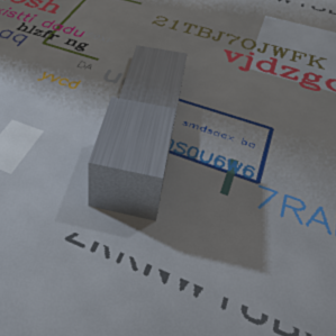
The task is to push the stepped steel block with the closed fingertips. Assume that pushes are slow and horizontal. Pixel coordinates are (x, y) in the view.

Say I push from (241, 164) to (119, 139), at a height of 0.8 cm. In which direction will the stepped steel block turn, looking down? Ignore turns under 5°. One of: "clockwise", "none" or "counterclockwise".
clockwise
